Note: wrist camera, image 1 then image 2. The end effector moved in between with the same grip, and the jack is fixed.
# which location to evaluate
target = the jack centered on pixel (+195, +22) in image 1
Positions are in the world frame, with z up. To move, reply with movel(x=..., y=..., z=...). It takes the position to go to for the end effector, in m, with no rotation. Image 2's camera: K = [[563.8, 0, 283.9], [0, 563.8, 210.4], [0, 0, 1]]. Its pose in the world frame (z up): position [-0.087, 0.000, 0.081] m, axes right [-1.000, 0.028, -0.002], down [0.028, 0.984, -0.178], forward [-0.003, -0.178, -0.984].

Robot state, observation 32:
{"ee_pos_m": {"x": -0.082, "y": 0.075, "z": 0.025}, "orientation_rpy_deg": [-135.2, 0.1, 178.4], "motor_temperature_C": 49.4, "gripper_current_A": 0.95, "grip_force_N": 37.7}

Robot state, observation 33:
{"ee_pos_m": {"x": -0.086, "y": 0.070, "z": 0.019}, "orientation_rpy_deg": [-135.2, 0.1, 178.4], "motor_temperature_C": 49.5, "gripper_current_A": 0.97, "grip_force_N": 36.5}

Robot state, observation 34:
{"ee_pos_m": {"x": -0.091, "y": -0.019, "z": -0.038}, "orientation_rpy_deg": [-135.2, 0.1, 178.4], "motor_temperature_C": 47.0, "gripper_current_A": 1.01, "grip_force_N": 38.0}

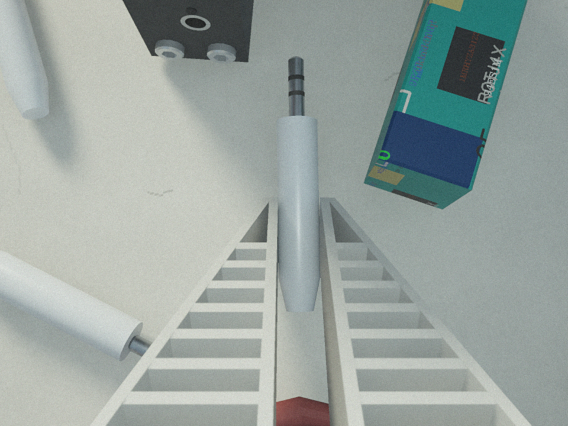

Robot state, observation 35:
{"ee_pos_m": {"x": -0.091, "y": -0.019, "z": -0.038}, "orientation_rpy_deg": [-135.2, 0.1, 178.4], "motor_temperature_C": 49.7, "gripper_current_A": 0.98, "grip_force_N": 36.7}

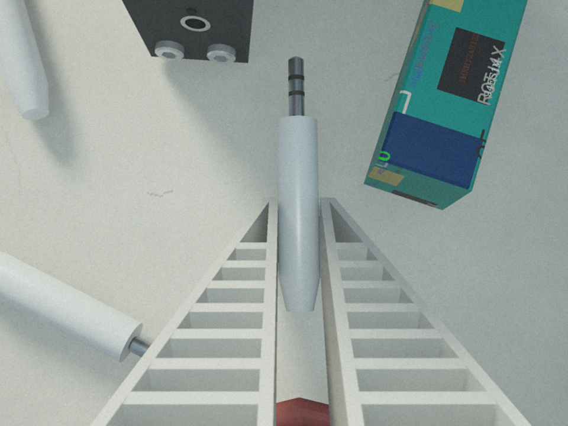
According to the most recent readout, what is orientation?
[-135.2, 0.1, 178.4]

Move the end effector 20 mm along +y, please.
movel(x=-0.091, y=0.001, z=-0.038)
